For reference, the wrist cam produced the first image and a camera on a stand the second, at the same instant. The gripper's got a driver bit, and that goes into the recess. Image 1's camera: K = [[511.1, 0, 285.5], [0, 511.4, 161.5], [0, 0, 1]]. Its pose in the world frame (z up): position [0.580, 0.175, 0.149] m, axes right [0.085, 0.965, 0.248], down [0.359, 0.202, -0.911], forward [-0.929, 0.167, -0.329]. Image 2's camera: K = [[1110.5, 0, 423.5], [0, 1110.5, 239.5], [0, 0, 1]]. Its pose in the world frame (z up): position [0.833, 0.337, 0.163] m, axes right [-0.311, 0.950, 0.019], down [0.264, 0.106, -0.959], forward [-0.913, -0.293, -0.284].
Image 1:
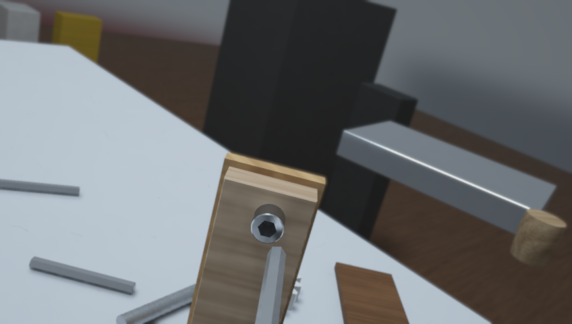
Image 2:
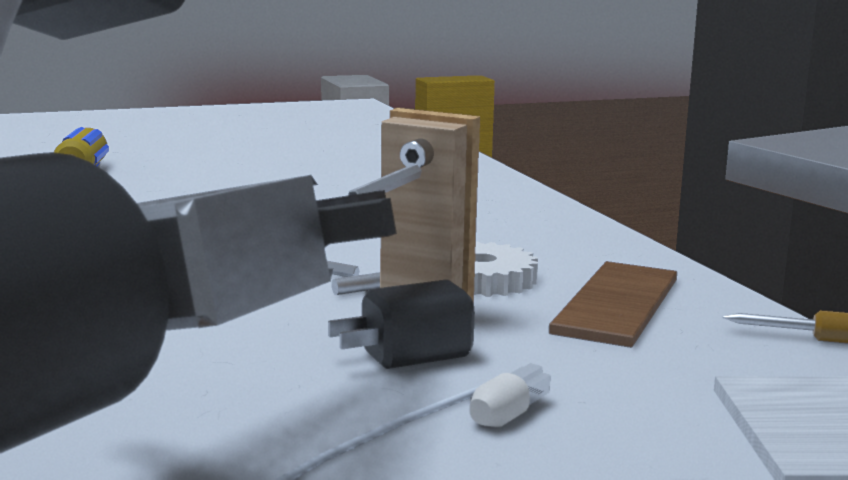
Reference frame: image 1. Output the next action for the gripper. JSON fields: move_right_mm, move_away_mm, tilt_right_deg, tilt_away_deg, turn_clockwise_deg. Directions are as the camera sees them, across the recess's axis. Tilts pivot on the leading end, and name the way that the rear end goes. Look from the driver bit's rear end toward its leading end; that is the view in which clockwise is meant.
{"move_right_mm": -4.4, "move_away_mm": -4.7, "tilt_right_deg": 0, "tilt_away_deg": 0, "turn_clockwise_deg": 15}
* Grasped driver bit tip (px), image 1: [276, 253]
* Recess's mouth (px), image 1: [267, 229]
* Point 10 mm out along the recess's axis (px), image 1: [264, 243]
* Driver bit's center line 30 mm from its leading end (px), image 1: [268, 308]
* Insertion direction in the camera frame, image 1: [0.05, -0.33, 0.94]
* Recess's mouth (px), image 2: [412, 155]
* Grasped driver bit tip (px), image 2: [415, 171]
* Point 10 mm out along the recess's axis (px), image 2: [400, 160]
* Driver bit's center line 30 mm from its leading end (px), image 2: [378, 187]
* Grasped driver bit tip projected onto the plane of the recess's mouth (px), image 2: [423, 168]
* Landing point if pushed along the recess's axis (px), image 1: [278, 243]
